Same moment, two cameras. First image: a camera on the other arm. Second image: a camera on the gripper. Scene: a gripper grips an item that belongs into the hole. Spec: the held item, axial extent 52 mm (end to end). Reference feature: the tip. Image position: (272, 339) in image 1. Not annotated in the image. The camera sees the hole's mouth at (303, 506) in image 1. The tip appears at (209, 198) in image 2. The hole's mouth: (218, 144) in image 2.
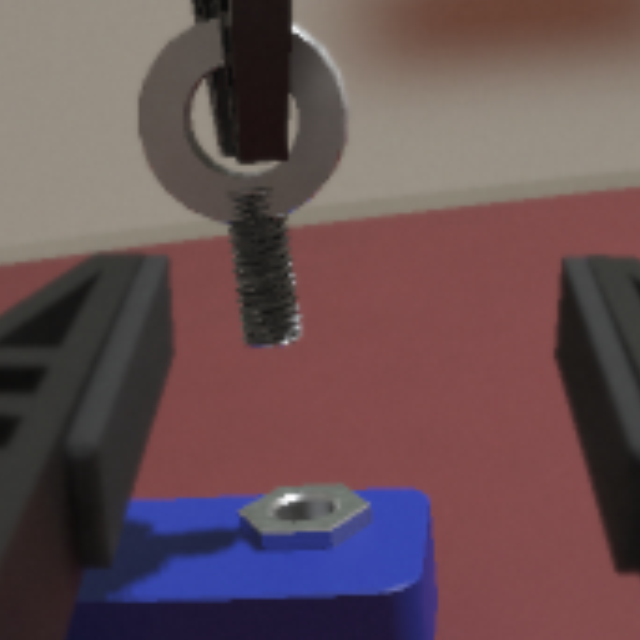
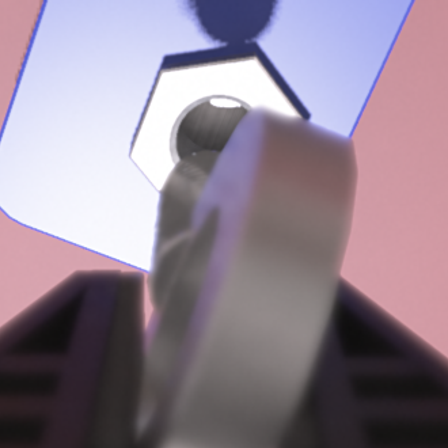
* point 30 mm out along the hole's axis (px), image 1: (283, 335)
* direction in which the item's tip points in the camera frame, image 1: [0.12, 0.96, 0.25]
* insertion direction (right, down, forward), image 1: [0.10, 0.96, 0.25]
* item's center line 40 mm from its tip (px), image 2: (211, 368)
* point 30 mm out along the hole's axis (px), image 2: (221, 219)
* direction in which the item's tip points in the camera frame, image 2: [0.01, -0.39, 0.92]
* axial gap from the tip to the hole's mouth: 30 mm
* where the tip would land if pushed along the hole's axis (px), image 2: (209, 127)
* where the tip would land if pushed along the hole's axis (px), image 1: (293, 511)
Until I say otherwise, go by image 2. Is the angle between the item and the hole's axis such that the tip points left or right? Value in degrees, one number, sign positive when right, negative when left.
0
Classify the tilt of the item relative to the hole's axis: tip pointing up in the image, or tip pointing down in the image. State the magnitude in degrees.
down, 1°
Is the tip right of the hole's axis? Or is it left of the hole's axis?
left
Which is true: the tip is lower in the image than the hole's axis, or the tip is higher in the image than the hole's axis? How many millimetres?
higher, 2 mm
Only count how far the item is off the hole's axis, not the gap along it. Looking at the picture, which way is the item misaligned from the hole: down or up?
Up
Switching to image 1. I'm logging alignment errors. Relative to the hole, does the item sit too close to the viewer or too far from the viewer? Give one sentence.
It sits too close to the viewer.
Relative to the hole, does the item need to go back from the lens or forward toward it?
Back from the lens, 2 mm.
